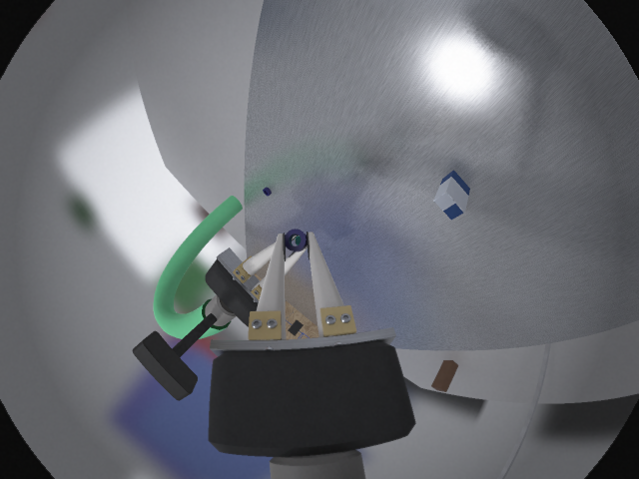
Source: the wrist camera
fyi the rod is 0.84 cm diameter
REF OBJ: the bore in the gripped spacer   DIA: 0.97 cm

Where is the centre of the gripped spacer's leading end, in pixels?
(297, 241)

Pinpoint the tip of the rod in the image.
(300, 241)

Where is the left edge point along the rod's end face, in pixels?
(295, 241)

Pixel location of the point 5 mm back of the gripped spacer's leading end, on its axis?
(295, 240)

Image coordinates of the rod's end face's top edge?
(300, 236)

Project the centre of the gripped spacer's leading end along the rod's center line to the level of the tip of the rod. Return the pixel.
(297, 241)

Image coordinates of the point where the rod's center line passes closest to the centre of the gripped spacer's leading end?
(300, 241)

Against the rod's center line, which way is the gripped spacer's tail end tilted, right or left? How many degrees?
Hard to tell from this view: somewhere between 34 deg left and 5 deg left. A closer look or another angle would help.

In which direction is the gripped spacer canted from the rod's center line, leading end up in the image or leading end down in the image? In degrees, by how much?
Unclear from this view: somewhere between 8 deg up and 21 deg down. A closer look or another angle would help.

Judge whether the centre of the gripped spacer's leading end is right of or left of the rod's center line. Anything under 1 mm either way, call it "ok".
left
